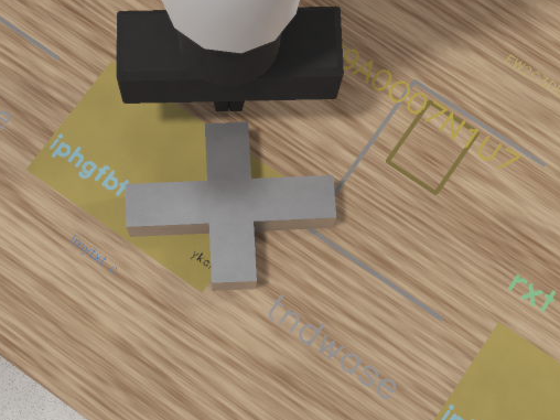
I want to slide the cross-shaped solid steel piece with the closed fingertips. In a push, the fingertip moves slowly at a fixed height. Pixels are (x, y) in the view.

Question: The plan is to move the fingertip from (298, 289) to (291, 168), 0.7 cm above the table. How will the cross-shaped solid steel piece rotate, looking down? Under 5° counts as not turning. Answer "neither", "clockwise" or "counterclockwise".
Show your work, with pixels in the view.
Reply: In the view, it goes mostly up.
The center of mass is at (230, 206).
The push's line passes right of the center of mass.
Pushing up, right of the center of mass, turns it counterclockwise.
Answer: counterclockwise
